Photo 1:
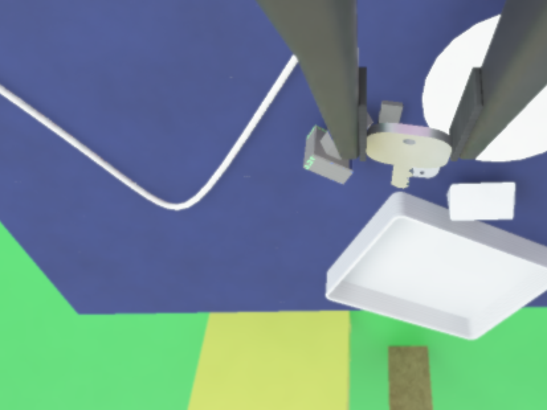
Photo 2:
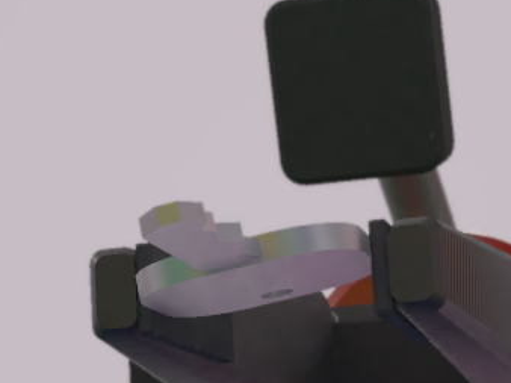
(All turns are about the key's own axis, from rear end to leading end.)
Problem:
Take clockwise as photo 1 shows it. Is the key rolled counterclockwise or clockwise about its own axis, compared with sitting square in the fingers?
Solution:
Clockwise
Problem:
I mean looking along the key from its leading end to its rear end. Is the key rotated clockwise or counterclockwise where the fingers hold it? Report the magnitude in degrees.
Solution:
Counterclockwise, 8 degrees
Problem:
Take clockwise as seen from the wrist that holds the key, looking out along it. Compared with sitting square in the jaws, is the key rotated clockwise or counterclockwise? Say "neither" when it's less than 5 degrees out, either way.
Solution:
Clockwise
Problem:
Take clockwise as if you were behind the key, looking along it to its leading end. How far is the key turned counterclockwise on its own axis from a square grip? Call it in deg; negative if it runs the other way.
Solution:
-8
